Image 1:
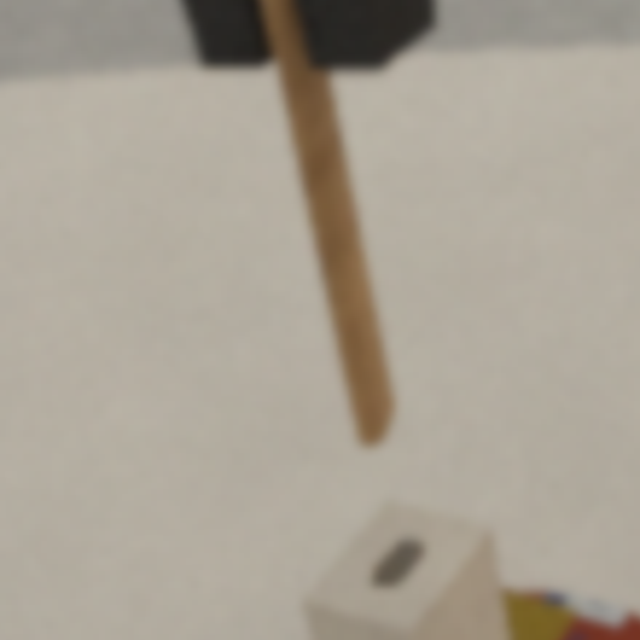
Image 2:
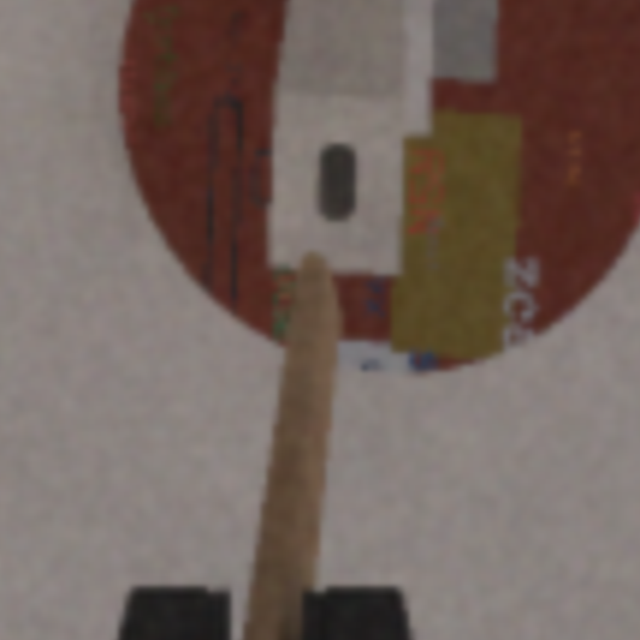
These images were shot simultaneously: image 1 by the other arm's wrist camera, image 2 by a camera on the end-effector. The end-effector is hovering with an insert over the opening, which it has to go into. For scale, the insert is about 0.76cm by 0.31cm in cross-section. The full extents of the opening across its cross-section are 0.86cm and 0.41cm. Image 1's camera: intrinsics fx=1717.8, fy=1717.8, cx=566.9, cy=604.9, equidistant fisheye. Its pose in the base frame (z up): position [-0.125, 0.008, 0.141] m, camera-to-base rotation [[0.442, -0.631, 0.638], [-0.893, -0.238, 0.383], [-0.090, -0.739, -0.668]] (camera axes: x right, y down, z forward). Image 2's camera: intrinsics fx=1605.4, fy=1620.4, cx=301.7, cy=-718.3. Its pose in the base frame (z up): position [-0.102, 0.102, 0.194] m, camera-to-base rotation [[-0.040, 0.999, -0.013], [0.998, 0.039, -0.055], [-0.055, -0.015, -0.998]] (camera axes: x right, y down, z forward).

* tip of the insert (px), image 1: [377, 424]
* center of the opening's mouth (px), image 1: [397, 563]
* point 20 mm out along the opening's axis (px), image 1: [368, 419]
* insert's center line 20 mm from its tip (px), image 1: [344, 268]
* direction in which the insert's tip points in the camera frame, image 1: [0.09, 0.70, 0.71]
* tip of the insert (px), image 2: [319, 292]
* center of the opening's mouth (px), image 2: [337, 183]
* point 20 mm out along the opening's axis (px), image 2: [330, 296]
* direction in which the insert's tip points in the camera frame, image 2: [0.08, 0.07, 0.99]
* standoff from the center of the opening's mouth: 19.7 mm
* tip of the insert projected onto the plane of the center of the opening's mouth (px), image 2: [327, 181]
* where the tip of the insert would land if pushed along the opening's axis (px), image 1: [405, 565]

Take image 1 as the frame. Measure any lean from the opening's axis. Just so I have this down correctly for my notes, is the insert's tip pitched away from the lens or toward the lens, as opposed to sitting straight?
Away

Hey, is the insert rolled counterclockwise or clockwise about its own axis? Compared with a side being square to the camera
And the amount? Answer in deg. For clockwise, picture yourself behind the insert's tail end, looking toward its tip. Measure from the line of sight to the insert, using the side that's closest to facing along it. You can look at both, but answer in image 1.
Can't tell exactly from this view: probably between 27 degrees clockwise and 5 degrees counterclockwise. I'd look again from closer, or from another side.

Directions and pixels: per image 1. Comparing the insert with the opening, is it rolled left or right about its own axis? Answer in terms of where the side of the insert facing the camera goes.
right

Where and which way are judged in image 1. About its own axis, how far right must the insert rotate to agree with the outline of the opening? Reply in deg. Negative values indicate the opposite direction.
-16
